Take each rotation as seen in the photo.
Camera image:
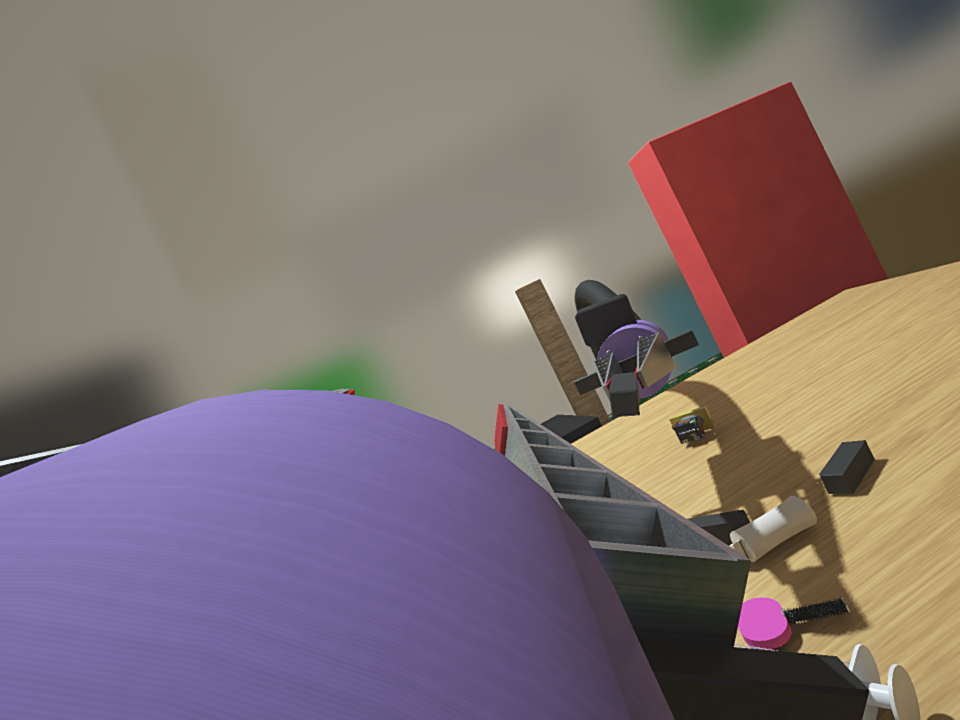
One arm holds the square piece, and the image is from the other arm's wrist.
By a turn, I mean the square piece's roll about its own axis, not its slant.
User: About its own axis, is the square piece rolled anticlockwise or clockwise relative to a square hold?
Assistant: Clockwise

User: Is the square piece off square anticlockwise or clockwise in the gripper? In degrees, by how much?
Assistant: Clockwise, 18°
